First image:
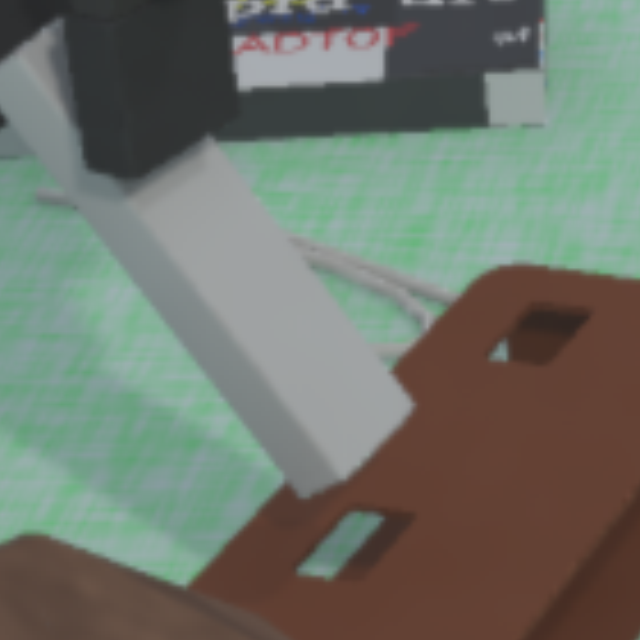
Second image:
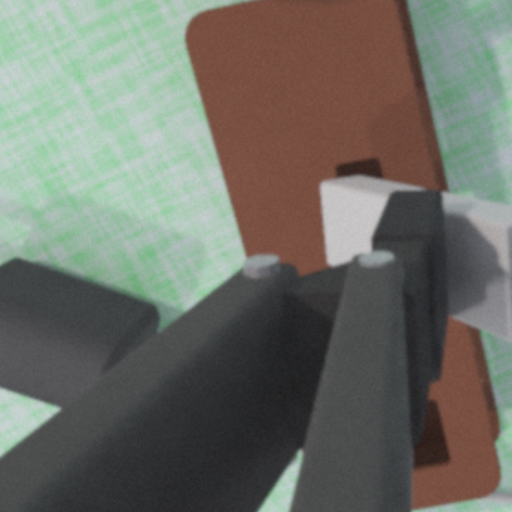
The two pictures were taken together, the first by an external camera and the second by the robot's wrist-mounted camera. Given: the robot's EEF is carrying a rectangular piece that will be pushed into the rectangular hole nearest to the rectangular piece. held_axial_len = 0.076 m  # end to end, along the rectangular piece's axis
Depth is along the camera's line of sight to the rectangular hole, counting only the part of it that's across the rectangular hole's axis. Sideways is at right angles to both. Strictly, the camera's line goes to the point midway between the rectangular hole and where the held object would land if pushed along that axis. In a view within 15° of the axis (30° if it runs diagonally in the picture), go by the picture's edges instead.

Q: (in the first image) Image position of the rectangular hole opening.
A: (354, 541)
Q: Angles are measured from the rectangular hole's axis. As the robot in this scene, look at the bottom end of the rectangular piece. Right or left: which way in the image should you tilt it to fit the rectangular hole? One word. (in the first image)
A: left
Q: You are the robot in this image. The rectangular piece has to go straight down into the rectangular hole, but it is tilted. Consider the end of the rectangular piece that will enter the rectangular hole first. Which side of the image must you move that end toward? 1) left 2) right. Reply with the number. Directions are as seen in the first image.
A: 1
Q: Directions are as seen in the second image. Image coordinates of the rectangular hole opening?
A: (365, 199)
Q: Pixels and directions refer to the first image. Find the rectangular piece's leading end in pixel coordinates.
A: (360, 454)
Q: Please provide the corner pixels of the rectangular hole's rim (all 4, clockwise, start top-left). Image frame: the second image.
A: (333, 165), (378, 156), (396, 232), (352, 241)
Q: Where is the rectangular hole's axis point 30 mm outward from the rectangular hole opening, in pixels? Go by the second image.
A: (346, 237)
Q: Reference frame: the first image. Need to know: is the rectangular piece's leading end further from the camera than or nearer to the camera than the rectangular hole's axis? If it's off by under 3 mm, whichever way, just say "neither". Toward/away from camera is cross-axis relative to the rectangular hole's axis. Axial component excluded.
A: neither
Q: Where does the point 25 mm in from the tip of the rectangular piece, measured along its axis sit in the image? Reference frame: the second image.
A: (393, 234)
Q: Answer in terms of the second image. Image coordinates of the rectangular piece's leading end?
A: (344, 219)
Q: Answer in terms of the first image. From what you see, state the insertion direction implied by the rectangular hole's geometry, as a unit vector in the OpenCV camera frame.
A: [0.05, 0.84, 0.54]
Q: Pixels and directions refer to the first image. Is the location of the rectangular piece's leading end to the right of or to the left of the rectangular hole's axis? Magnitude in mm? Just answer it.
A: 2 mm right
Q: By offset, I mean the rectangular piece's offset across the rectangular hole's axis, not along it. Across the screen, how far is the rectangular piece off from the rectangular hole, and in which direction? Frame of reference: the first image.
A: 2 mm to the right
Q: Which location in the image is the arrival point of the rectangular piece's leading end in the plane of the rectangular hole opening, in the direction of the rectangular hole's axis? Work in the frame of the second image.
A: (355, 201)
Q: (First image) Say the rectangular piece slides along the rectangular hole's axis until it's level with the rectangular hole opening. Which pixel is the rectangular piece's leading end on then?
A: (371, 544)
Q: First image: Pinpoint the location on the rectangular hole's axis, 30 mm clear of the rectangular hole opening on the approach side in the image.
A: (333, 365)
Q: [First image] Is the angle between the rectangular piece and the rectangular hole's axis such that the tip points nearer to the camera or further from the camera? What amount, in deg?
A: 18° nearer
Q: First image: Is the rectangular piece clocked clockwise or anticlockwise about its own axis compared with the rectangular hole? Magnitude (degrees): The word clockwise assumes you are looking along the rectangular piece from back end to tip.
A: 10° clockwise
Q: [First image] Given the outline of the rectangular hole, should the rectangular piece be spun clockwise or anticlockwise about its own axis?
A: anticlockwise
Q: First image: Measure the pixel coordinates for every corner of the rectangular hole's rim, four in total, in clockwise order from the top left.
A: (350, 502), (419, 513), (359, 583), (288, 570)
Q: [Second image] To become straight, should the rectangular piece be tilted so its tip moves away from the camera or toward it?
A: It should be tilted so its tip moves toward the camera.
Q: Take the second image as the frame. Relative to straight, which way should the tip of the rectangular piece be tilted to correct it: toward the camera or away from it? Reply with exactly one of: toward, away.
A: toward
